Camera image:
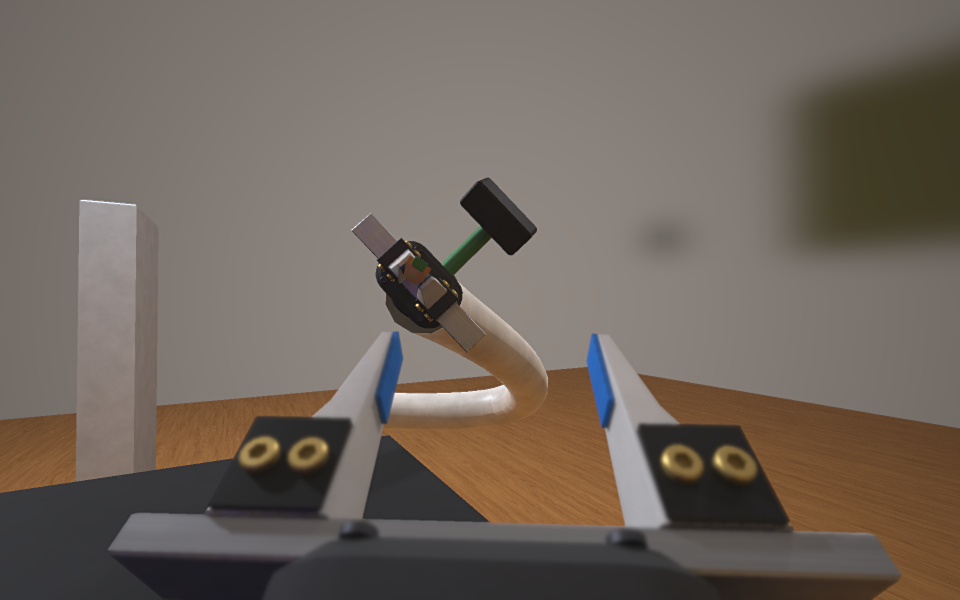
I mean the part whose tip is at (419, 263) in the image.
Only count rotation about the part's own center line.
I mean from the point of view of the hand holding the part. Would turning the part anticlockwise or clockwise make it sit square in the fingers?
Anticlockwise
